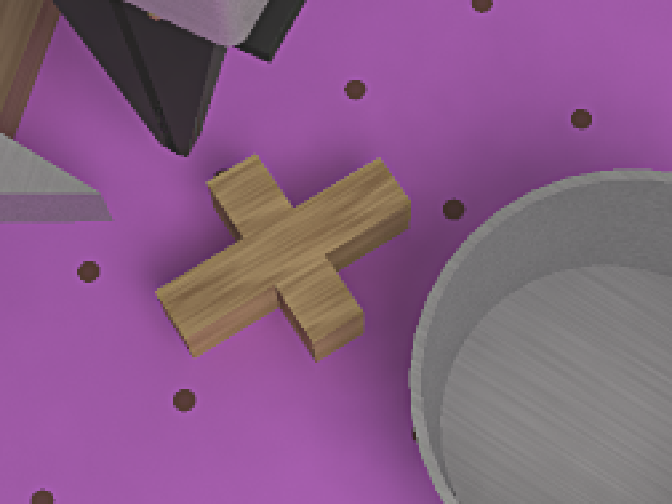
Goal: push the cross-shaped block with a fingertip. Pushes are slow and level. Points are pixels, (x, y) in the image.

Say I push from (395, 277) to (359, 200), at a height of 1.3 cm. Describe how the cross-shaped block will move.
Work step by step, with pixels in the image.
In the image, it goes mostly up.
The center of mass is at (286, 258).
The push's line passes right of the center of mass.
Pushing up, right of the center of mass, turns it counterclockwise.
Answer: It slides, and turns counterclockwise by about 25° (seen from above).
